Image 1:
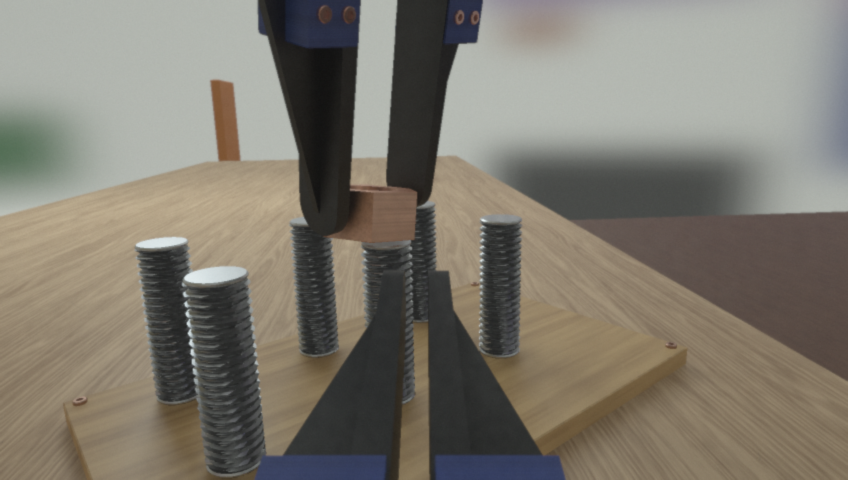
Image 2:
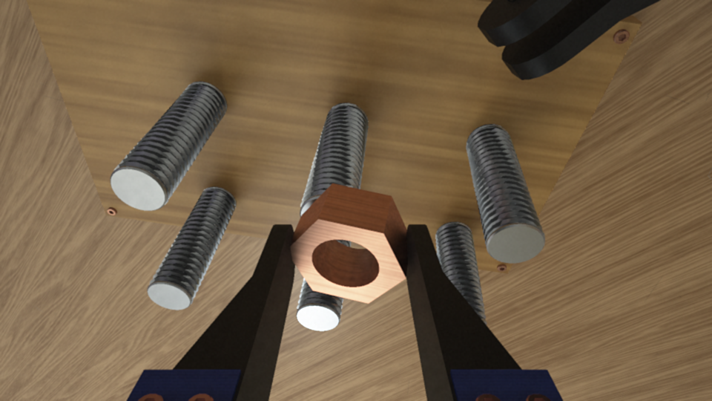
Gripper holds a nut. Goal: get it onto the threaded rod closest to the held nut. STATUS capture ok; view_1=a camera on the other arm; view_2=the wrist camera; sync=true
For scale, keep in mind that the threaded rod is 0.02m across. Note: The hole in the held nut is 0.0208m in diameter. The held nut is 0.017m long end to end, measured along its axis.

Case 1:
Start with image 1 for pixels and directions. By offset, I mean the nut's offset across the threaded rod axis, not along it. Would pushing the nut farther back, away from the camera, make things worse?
No

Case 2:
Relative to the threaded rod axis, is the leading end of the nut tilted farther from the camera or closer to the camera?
Closer

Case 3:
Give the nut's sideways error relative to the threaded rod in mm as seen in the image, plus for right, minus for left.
-6.9 mm

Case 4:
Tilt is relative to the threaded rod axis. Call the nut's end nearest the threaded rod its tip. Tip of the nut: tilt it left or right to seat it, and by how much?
Right by 5.0°

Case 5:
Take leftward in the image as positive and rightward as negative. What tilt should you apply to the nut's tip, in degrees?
-5.0°

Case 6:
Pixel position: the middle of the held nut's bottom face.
x=367, y=234

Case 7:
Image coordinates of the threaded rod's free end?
x=386, y=240

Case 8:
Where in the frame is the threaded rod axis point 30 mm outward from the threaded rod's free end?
x=383, y=162

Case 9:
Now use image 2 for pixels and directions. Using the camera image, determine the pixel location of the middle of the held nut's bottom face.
x=356, y=226

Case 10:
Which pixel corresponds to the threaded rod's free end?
x=327, y=218

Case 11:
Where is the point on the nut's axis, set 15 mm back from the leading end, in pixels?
x=346, y=259

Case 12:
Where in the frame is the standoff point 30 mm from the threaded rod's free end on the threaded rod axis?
x=312, y=288

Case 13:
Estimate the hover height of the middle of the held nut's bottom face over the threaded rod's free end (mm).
4.5 mm

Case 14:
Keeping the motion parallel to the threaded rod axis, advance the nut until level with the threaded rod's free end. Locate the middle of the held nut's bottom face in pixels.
x=357, y=217

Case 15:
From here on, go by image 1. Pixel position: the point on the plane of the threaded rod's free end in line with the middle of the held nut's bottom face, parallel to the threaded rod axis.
x=367, y=246
